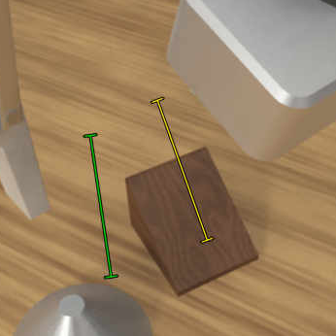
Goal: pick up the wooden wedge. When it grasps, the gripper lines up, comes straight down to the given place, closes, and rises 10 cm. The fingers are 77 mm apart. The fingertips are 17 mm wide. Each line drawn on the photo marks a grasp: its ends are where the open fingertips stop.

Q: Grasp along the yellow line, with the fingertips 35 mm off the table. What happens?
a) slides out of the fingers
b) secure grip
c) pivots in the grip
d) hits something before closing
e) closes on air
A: e
